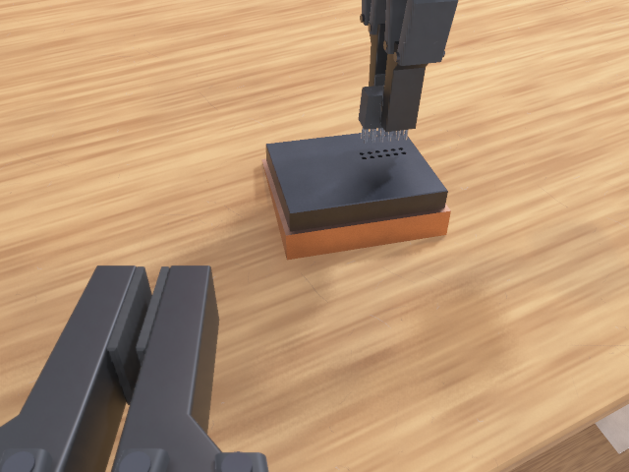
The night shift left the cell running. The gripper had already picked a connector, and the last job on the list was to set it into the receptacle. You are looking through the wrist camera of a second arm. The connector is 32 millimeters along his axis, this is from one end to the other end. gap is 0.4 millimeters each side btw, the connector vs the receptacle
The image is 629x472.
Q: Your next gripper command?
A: Tilt the connector's back end 3° left and 2° away from the camera, pivoting on its leading end. Then guide it straight in.
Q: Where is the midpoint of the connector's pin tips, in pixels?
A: (383, 138)
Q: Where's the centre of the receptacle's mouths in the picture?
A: (382, 153)
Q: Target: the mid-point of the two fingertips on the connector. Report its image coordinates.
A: (390, 116)
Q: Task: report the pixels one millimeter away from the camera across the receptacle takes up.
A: 0.9
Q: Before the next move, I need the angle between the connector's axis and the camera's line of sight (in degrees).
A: 58°
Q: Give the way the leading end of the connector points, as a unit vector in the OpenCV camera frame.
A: [-0.05, 0.73, 0.68]
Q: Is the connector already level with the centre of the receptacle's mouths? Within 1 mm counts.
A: no
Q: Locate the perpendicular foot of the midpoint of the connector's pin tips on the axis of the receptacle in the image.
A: (384, 138)
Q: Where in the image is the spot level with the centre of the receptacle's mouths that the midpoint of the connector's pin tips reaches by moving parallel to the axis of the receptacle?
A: (382, 153)
